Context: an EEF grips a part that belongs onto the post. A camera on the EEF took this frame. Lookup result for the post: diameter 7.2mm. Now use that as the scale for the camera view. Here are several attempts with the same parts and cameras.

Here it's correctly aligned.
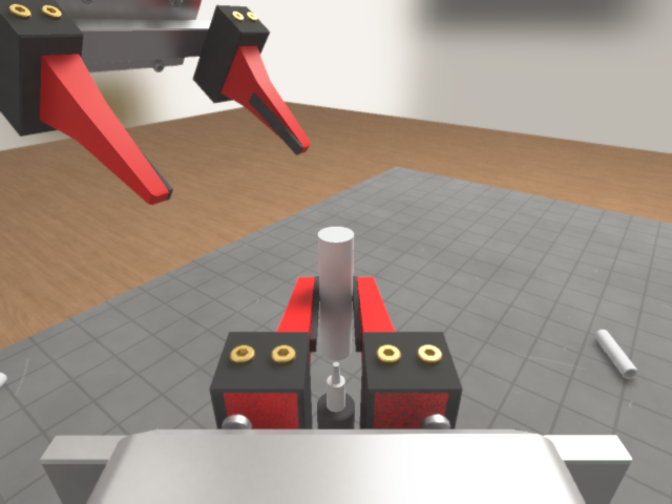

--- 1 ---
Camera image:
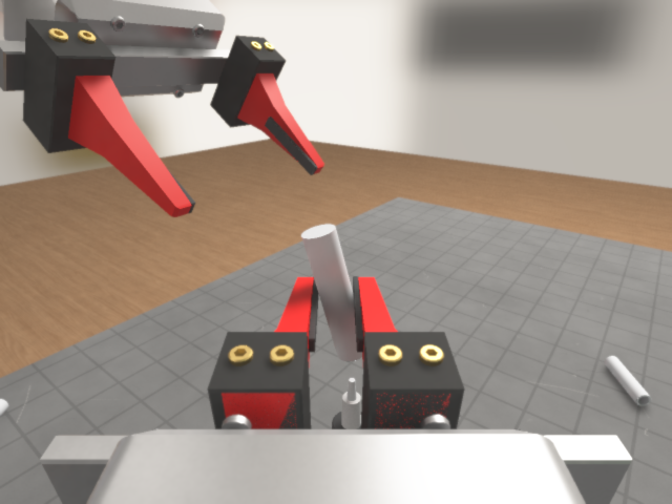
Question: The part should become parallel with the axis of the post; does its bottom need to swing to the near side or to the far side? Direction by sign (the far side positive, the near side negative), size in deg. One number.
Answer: 1
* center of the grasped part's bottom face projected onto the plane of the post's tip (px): [352, 379]

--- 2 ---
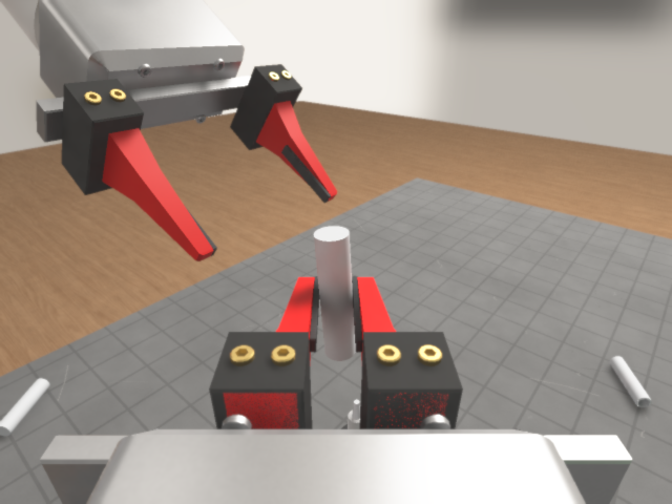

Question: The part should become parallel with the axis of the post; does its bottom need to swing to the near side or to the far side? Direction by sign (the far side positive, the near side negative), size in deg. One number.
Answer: 1
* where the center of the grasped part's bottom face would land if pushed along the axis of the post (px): [339, 411]

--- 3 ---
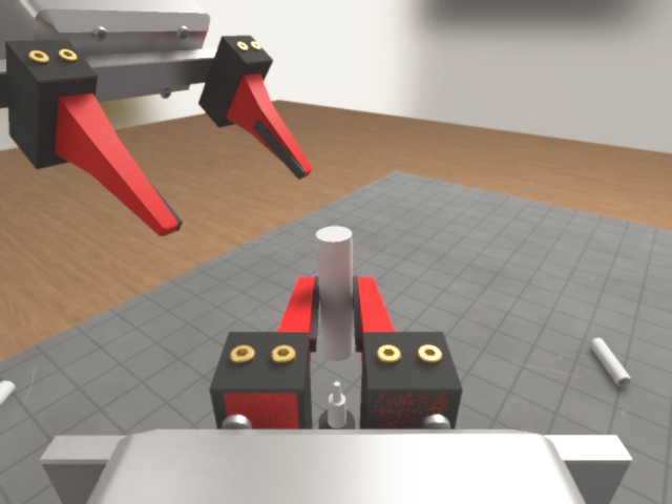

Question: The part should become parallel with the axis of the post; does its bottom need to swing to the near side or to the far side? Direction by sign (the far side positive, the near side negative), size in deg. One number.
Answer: 1
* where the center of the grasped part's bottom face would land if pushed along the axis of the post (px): [337, 387]

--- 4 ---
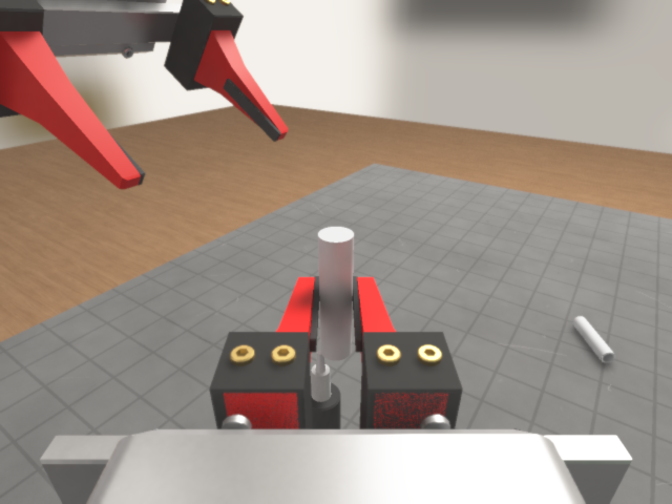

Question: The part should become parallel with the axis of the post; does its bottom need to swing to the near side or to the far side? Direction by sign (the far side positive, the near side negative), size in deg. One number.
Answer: 0
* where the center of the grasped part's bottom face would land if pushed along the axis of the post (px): [335, 351]

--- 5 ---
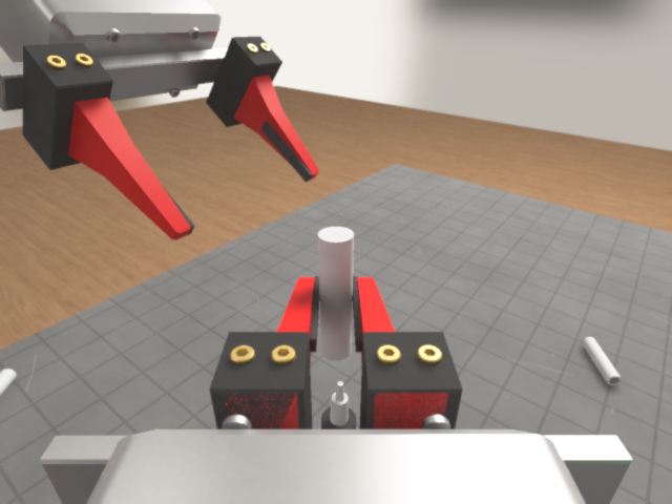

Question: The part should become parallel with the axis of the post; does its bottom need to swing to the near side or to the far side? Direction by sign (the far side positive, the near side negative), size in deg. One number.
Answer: 2
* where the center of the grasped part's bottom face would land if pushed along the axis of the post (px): [334, 393]

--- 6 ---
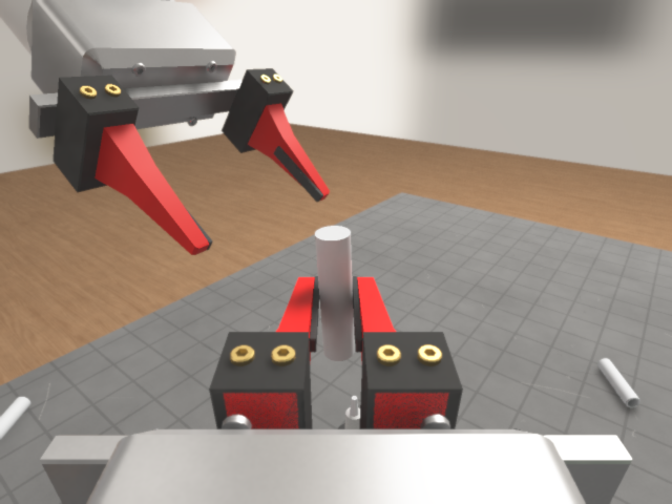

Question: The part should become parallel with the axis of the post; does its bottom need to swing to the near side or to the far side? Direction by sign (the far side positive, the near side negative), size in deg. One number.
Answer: -1
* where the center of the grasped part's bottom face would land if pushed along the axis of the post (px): [338, 409]

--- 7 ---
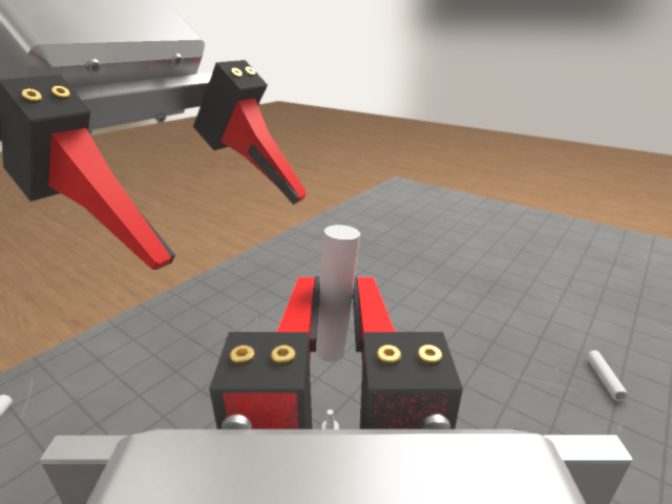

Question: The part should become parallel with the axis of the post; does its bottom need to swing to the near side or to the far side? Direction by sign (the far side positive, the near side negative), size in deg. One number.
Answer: 3
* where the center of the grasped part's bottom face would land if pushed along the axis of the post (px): [330, 408]
